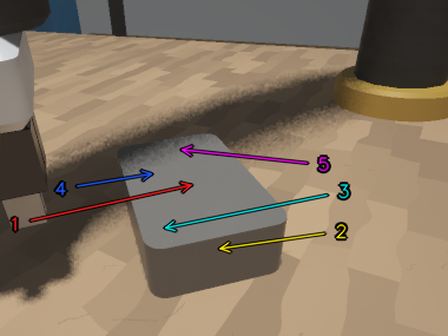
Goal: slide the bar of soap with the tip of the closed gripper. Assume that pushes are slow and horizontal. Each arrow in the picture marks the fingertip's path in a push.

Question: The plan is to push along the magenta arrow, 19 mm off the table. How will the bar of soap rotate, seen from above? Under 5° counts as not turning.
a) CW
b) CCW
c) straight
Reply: b

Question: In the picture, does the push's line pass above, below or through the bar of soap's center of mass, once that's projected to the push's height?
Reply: Above it

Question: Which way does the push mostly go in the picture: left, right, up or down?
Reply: left

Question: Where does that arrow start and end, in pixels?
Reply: From [307, 163] to [182, 149]
